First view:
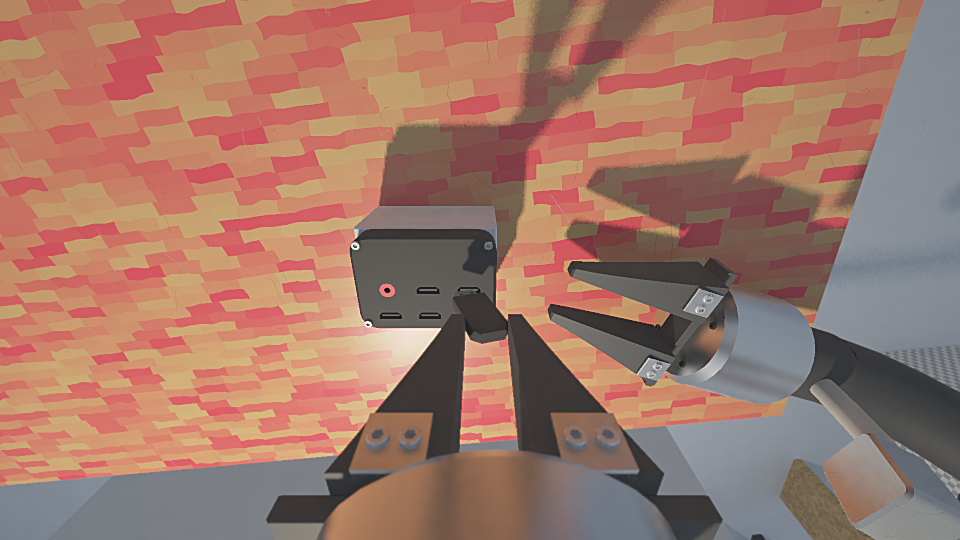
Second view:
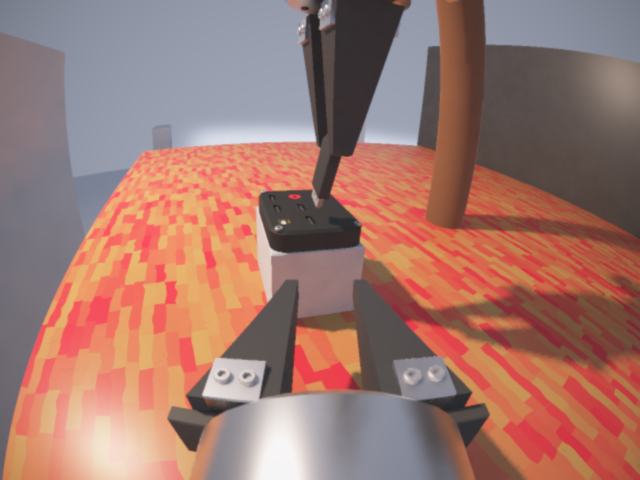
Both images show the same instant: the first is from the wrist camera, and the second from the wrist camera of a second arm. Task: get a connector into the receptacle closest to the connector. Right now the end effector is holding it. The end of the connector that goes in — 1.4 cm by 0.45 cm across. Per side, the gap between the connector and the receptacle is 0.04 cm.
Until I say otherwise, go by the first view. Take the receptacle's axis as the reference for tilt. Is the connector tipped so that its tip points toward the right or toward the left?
Its tip points toward the left.
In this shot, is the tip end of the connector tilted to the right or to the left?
It's tilted to the left.
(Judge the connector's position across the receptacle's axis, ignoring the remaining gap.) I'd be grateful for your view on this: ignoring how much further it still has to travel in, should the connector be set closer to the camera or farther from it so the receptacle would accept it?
farther
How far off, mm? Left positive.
2.5 mm
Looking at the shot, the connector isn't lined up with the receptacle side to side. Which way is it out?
Left
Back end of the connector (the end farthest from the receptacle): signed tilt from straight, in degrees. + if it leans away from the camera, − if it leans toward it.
-6°
